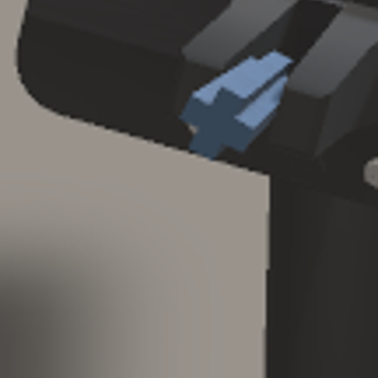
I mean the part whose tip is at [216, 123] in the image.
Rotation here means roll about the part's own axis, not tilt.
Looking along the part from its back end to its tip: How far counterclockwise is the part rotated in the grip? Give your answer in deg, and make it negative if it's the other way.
13
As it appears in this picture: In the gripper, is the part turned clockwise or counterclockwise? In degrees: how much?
Clockwise, 13°
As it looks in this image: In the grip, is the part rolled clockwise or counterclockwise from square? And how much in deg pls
Clockwise, 13°
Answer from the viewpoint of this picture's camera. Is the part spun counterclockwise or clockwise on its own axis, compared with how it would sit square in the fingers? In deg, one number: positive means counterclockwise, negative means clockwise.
-13
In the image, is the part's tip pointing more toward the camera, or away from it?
Toward
